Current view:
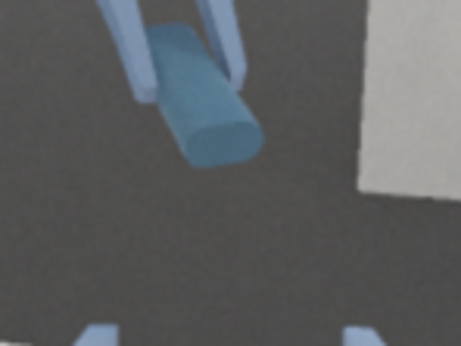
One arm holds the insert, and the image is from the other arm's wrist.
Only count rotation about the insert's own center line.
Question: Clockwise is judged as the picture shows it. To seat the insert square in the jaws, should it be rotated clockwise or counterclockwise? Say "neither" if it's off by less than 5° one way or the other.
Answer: neither
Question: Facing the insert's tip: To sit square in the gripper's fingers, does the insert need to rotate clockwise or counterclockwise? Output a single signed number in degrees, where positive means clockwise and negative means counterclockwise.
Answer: 0
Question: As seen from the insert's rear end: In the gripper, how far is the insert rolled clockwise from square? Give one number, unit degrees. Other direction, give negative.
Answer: 0
